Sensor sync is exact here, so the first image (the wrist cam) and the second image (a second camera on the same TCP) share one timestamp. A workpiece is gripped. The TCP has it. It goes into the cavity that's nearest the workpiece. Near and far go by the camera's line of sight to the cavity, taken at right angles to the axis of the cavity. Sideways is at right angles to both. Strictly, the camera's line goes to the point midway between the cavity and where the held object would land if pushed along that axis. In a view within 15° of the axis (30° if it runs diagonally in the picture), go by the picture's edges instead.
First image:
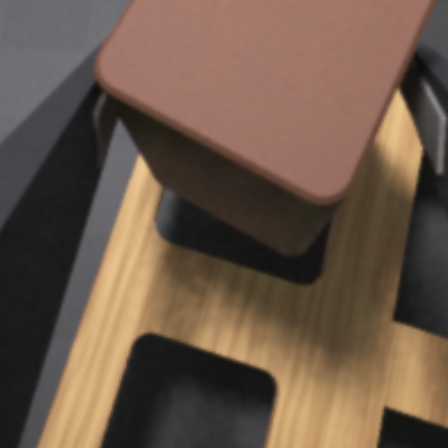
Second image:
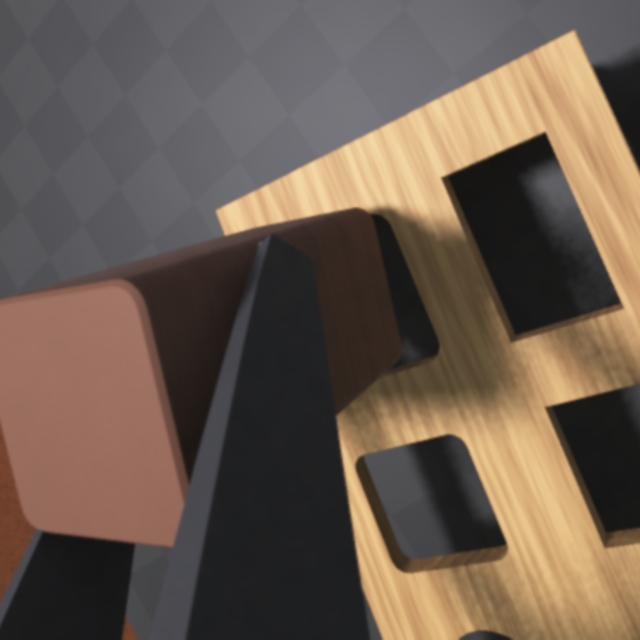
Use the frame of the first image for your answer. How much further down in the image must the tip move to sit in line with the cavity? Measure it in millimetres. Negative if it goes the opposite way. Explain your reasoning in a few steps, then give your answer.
Tip at (260, 139), cavity at (257, 175)
Gap along the axis ≈ 8.7 mm
Pushed straight in, it lands at (257, 147)
Its miss has a component of 27.8 px up in the image
Scale that way ≈ 3.92 px/mm
Offset = 27.8 / 3.92 = 7.1 mm
Final answer: 7.1
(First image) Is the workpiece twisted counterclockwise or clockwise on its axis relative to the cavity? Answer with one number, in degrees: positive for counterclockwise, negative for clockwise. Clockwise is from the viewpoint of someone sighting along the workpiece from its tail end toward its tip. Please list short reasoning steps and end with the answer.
Across its tip, its midline runs from (189, 102) to (335, 179)
Matched to the cavity, that would run from (183, 117) to (341, 163)
So it's rolled about 12° clockwise
Final answer: -12
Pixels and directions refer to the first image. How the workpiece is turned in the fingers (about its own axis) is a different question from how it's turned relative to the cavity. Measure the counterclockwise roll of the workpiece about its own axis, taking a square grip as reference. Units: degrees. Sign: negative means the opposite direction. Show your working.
Across its tip, its midline runs from (189, 102) to (335, 179)
Square in the fingers, that would run from (179, 138) to (342, 141)
So it's rolled about 27° clockwise
Final answer: -27
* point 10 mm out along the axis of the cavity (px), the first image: (261, 167)
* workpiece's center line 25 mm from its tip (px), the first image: (263, 114)
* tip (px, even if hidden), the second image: (320, 292)
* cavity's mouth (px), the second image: (347, 306)
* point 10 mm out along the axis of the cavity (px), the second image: (332, 314)
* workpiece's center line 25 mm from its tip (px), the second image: (270, 318)
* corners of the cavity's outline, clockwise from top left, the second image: (260, 261), (383, 207), (446, 357), (313, 397)
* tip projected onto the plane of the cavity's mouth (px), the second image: (333, 286)
